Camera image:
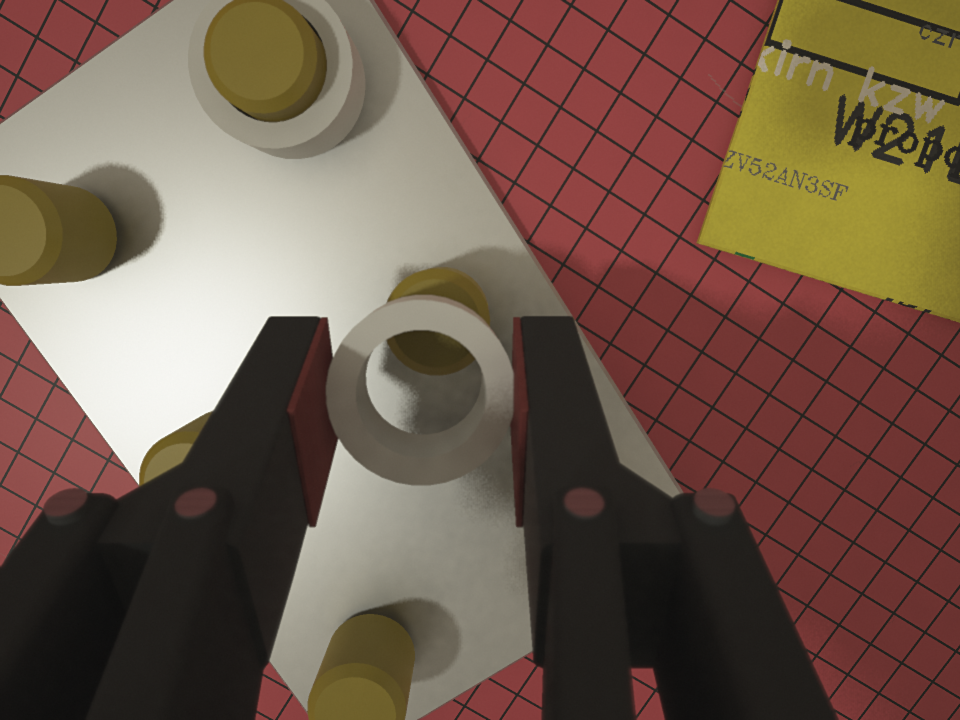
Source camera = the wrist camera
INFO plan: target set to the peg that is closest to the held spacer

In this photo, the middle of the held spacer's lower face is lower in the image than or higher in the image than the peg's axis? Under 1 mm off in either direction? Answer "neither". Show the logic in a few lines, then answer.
Leading end at (424, 378), peg at (435, 323)
Gap along the axis ≈ 2.5 mm
Pushed straight on, it lands at (425, 376)
Its miss has a component of 52.5 px down in the image
Scale that way ≈ 5.05 px/mm
Offset = 52.5 / 5.05 = 10.4 mm
Answer: Lower
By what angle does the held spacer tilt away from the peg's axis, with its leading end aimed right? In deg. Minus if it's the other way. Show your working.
Leading end at (424, 378)
10 mm back along its center line: (422, 387)
If it were straight, that would be at (419, 387)
The difference has a component of 2.7 px right
At about 5.54 px/mm, that's 2.7 / 5.54 = 0.5 mm
Its tail end leans asin(0.5 / 10) = 3° that way, so its leading end points left
Answer: -3
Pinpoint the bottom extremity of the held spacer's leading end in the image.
(425, 459)
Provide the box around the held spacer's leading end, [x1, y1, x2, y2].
[340, 294, 506, 459]
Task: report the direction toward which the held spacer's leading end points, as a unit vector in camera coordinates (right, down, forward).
[-0.05, -0.14, 0.99]
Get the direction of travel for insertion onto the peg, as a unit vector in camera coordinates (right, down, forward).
[0.00, -0.14, 0.99]
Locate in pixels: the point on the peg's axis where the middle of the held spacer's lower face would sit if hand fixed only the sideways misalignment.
(435, 324)
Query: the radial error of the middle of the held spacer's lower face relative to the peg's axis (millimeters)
10.6 mm
